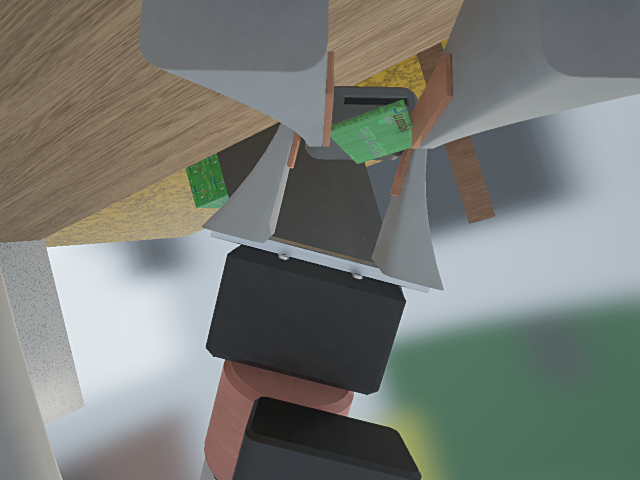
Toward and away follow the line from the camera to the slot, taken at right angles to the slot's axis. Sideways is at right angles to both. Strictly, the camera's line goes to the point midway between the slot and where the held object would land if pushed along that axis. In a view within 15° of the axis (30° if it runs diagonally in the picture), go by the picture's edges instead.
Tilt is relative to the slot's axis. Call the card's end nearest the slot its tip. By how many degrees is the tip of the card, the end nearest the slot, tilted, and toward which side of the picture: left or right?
21° to the right
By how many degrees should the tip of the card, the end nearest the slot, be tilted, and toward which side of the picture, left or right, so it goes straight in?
21° to the left
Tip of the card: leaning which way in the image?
Right
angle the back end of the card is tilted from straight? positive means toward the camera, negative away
+10°
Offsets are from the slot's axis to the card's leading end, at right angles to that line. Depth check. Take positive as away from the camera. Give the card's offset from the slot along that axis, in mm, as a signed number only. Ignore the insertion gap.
-21.0
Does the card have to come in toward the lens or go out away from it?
out
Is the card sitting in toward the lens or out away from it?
in
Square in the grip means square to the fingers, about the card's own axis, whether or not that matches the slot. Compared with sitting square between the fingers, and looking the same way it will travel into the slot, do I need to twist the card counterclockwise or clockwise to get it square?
clockwise
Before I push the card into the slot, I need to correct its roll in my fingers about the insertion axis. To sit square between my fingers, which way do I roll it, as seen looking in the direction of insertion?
Clockwise
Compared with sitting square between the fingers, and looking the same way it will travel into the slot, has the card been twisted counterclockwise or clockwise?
counterclockwise
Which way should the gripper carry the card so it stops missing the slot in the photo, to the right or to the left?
It should carry it to the left.
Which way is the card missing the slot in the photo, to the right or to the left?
It's missing it to the right.
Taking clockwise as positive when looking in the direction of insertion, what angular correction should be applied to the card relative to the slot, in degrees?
11°
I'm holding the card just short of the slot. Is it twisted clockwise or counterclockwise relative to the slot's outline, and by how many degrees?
Counterclockwise, 11 degrees.
